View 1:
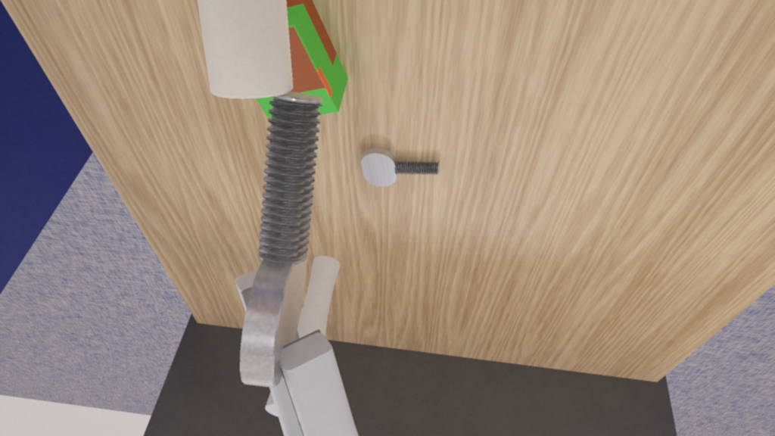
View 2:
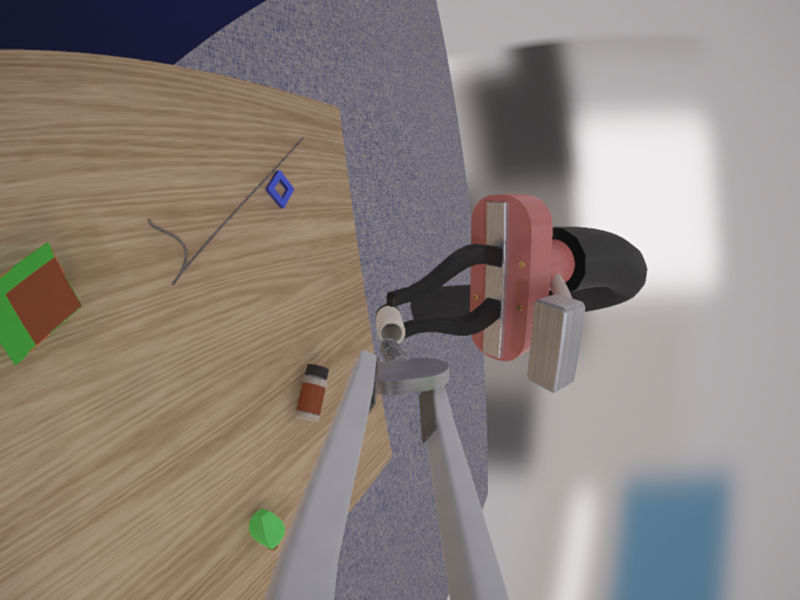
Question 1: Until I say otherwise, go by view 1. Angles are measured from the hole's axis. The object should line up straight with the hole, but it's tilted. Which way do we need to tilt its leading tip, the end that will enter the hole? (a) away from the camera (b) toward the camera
b
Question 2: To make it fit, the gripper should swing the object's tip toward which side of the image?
Left
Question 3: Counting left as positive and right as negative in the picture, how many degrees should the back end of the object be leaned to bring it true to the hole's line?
-9.5°
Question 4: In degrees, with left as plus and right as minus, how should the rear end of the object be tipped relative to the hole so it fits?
-9.5°
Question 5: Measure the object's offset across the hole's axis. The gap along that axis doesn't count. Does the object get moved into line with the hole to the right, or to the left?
left
